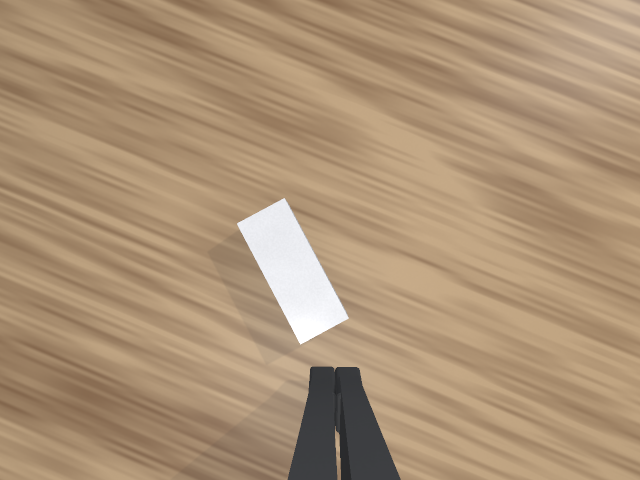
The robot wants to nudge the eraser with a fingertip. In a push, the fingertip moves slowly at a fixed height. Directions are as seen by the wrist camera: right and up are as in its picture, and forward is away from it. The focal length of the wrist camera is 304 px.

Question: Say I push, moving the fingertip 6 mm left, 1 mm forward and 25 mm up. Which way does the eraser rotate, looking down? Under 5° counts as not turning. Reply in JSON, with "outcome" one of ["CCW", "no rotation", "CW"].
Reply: {"outcome": "no rotation"}
